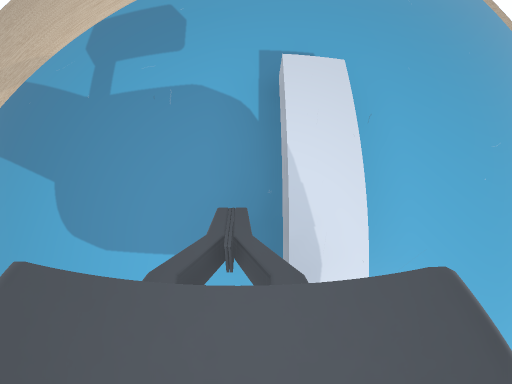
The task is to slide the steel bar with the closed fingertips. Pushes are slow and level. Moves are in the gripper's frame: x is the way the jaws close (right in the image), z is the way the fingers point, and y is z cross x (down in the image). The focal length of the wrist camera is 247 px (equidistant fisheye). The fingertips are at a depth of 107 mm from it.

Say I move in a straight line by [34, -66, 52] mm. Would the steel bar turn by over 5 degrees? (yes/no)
yes

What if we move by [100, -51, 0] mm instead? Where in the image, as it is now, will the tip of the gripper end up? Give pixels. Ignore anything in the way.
[448, 117]
